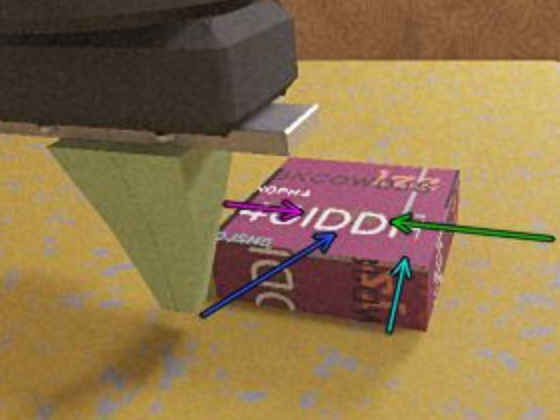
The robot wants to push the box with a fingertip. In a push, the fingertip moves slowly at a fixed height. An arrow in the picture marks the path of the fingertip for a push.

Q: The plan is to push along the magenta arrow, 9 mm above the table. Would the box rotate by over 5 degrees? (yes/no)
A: yes
